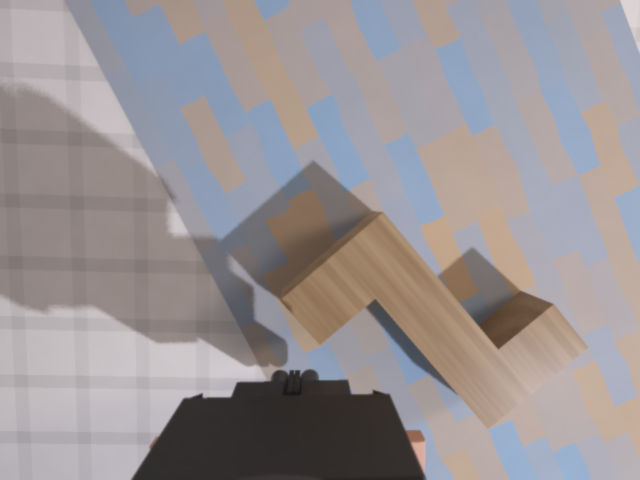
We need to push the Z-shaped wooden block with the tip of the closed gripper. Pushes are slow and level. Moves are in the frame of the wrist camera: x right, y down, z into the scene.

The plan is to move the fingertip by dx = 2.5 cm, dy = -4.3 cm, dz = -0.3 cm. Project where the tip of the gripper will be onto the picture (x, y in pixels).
(349, 293)

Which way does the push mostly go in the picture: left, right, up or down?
up

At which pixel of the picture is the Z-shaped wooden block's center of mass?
(428, 315)

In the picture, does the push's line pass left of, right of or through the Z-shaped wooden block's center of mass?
Left of it

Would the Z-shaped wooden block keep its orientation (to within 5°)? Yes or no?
No
